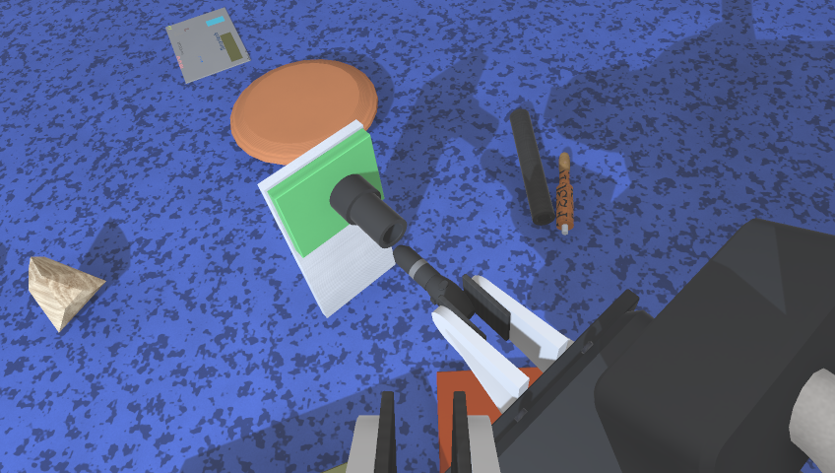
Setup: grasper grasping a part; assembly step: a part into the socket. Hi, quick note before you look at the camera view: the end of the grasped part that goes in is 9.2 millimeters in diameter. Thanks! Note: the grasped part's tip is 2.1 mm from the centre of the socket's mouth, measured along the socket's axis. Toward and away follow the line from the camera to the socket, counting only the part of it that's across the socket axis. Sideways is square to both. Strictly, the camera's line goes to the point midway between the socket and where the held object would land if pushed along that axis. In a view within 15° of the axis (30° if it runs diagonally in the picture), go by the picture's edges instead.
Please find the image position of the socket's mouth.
[393, 233]

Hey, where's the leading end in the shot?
[397, 249]

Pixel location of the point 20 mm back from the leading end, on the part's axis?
[429, 279]

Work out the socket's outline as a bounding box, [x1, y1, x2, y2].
[383, 223, 402, 244]

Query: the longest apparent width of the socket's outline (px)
25

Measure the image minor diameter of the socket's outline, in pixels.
13

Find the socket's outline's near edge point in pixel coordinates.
[388, 229]

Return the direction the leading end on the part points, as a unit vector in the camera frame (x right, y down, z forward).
[-0.69, -0.59, 0.42]

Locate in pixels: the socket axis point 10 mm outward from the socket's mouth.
[408, 248]

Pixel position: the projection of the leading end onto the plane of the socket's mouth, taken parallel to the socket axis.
[394, 247]

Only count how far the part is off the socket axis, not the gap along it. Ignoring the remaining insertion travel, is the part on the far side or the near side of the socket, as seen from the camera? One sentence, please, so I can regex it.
It is on the far side.

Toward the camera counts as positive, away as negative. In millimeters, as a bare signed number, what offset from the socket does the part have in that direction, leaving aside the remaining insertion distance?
-8.2

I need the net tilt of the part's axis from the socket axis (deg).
3
